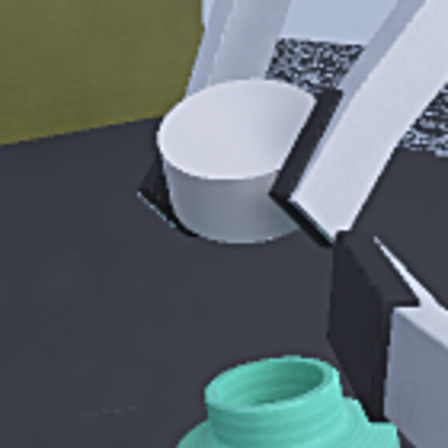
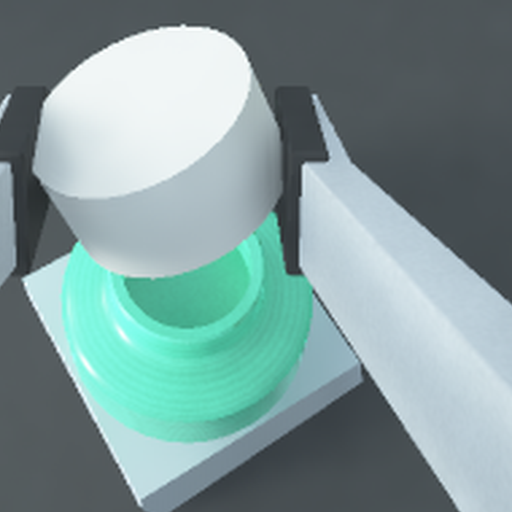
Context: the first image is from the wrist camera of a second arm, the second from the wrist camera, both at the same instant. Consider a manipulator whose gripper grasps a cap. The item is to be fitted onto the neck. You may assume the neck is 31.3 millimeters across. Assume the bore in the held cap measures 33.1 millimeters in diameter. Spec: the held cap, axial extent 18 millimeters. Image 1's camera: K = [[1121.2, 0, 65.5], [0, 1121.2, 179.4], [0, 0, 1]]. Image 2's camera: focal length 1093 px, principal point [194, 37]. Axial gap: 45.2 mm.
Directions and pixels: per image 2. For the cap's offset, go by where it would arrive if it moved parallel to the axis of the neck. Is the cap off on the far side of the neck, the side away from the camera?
No
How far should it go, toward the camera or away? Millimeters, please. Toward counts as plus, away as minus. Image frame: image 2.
-5.0 mm
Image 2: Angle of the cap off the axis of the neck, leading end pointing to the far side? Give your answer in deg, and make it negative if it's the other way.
-19
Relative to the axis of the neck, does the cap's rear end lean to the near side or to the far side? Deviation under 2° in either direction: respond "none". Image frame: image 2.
far side
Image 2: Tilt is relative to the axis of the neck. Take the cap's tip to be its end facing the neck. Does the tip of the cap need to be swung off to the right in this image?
No.
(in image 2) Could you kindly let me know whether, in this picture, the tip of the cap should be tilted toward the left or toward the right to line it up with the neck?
The tip should be tilted toward the left.
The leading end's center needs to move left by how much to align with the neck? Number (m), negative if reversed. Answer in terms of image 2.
-0.0007
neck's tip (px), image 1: [269, 381]
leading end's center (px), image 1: [250, 190]
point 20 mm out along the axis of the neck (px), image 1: [253, 300]
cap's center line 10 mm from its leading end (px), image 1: [244, 156]
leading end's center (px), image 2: [181, 186]
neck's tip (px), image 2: [186, 264]
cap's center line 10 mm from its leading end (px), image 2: [157, 144]
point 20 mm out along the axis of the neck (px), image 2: [186, 222]
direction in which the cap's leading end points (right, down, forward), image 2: [0.36, 0.74, 0.57]
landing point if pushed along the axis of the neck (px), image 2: [183, 289]
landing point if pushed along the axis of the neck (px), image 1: [286, 374]
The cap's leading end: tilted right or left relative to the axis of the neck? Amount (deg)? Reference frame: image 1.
1° left
